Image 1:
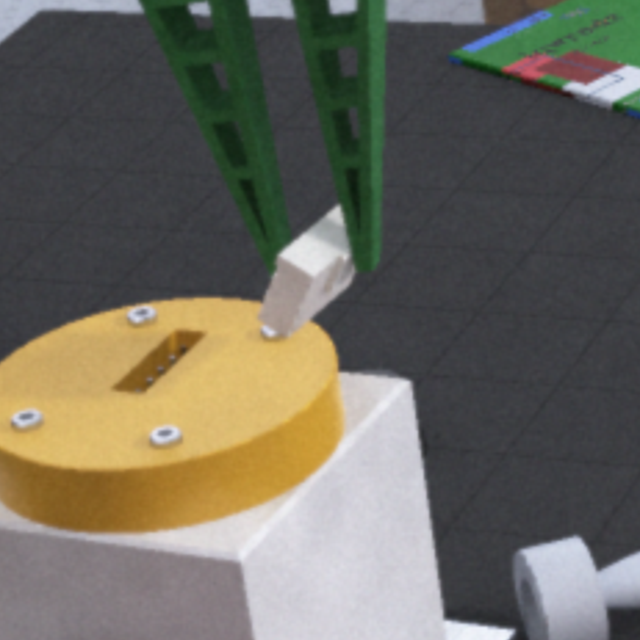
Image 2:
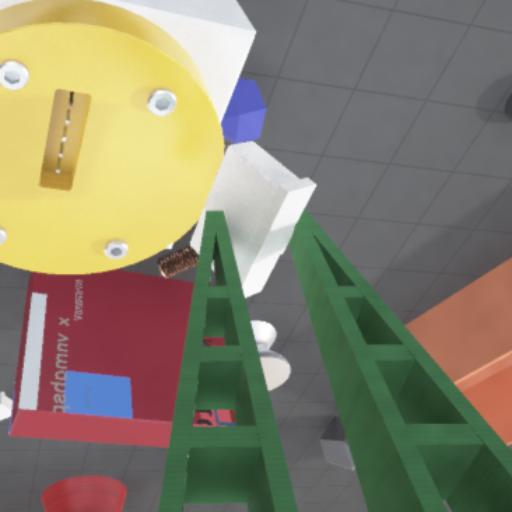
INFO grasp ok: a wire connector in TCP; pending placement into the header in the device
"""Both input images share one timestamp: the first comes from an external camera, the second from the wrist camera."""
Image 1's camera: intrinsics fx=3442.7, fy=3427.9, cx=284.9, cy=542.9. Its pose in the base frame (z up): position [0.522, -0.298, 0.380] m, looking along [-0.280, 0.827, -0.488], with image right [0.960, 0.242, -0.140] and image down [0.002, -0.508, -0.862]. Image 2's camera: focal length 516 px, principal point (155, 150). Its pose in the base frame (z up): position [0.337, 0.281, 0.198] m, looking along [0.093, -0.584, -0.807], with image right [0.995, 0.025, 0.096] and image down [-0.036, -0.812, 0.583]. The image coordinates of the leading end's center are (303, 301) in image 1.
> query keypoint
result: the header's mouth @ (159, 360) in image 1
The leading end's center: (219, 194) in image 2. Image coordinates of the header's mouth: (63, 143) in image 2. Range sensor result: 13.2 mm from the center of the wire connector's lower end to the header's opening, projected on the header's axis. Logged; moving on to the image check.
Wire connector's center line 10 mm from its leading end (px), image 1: (321, 257)
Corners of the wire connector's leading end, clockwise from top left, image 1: (254, 319), (319, 264), (350, 284), (287, 339)
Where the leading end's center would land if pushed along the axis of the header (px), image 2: (207, 153)
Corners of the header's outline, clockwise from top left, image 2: (55, 88), (92, 94), (71, 191), (38, 186)
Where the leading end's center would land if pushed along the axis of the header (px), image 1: (313, 369)
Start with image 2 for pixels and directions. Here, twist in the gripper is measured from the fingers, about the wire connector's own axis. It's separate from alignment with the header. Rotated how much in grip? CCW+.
-16°
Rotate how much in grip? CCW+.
+16°
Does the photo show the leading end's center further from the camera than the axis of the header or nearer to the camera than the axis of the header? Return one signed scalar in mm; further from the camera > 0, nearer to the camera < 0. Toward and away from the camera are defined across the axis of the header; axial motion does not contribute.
+6.8
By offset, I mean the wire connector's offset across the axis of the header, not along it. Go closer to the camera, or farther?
Closer.
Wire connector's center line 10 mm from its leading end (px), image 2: (255, 228)
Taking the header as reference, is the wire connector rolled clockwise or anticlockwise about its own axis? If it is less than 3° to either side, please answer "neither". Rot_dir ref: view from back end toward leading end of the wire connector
neither
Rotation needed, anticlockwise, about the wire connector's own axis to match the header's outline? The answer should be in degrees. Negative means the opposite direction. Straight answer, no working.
+1
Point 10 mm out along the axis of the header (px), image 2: (61, 174)
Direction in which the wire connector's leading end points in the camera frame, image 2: [-0.55, -0.55, 0.62]
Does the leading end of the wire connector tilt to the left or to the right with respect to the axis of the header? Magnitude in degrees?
28° left
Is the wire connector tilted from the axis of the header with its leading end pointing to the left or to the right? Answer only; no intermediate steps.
Left
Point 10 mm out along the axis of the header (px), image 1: (150, 311)
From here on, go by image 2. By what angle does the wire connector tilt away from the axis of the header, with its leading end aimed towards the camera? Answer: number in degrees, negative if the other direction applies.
+8
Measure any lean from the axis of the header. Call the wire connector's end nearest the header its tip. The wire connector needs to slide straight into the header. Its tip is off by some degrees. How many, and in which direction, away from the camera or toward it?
8 degrees, toward the camera.
